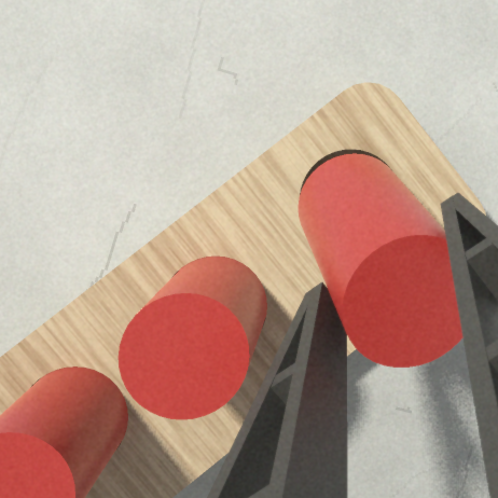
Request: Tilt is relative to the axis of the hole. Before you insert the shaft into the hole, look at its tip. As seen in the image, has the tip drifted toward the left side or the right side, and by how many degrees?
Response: The left side, 11 degrees
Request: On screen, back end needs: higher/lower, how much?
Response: Higher, 12°
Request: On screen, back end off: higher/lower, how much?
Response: Lower, 12°
